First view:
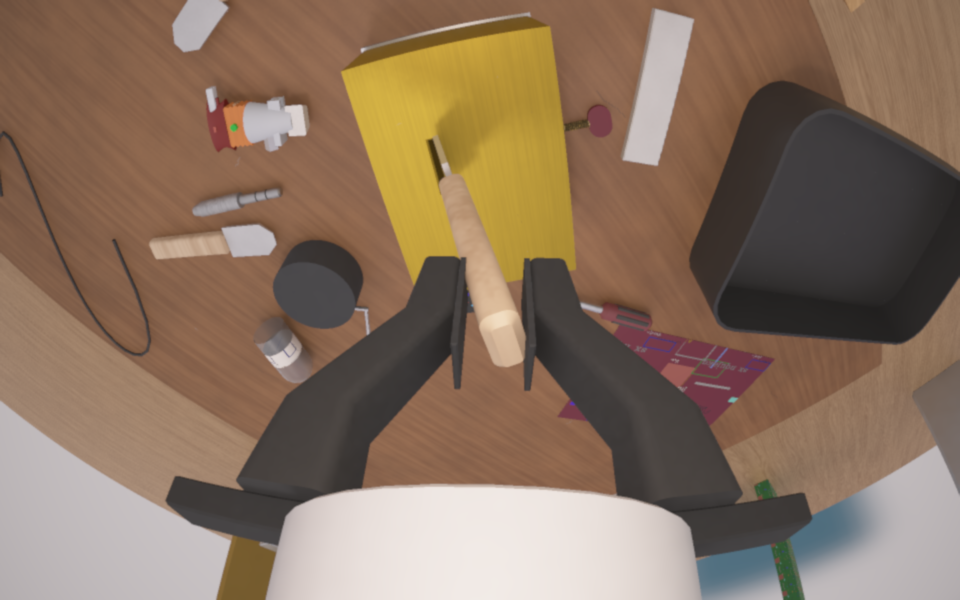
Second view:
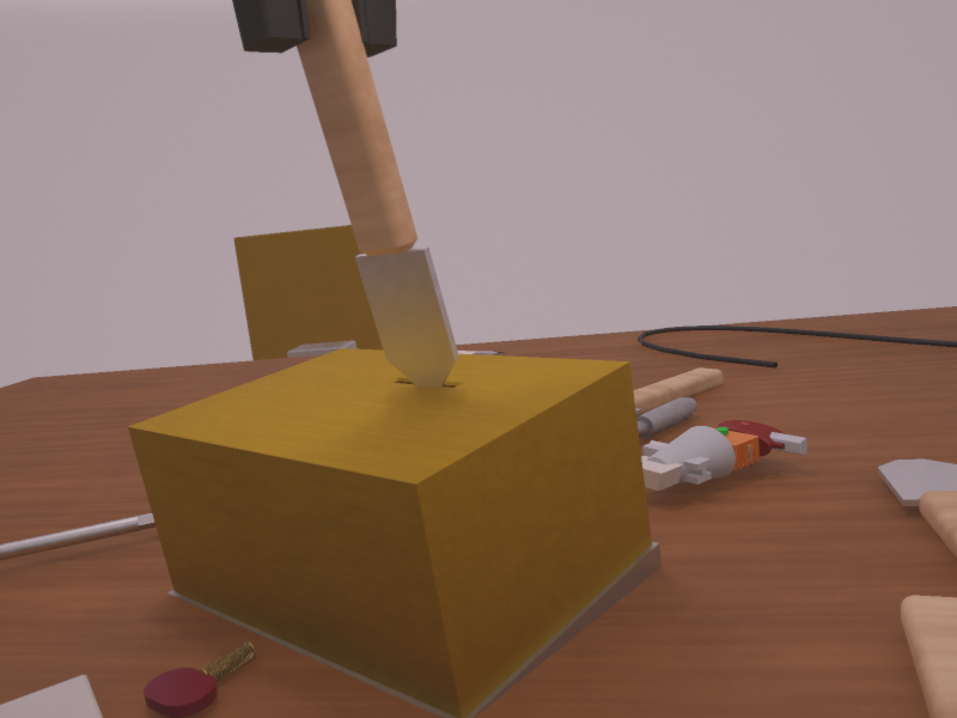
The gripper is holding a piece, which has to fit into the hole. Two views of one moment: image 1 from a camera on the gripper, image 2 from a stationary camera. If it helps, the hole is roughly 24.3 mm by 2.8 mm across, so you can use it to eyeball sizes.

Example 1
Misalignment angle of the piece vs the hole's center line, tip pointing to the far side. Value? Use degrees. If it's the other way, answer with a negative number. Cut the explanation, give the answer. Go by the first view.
+2

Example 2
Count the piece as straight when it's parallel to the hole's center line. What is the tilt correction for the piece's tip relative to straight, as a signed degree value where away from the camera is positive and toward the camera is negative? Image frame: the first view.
-2°

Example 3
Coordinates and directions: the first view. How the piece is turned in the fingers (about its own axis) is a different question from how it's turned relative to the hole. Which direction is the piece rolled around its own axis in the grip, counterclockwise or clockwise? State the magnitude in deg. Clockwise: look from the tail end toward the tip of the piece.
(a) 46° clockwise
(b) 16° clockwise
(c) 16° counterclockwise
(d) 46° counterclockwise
c

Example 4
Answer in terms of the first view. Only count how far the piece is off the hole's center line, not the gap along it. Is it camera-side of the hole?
Yes.

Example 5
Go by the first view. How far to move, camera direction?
5.3 mm away from the camera.

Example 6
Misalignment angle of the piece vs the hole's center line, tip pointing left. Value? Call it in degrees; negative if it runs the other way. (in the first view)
+7

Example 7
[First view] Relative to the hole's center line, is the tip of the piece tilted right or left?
left

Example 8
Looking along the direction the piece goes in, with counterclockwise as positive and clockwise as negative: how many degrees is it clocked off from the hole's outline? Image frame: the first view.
5°
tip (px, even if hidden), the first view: [442, 155]
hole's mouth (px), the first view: [438, 166]
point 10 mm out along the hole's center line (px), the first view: [437, 177]
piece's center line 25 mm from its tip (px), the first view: [450, 179]
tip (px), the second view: [429, 385]
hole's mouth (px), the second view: [424, 382]
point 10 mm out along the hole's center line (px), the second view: [417, 347]
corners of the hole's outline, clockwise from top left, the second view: [390, 381], [397, 378], [460, 383], [453, 386]
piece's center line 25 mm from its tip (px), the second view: [403, 297]
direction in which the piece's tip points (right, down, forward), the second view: [0.25, 0.91, 0.33]
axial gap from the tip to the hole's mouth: 0.3 mm
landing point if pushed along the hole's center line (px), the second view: [430, 386]
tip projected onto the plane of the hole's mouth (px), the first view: [442, 155]

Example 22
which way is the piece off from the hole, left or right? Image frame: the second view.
right

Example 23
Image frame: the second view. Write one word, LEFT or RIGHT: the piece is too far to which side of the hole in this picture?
RIGHT

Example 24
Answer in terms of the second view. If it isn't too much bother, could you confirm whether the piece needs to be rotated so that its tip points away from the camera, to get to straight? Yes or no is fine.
No
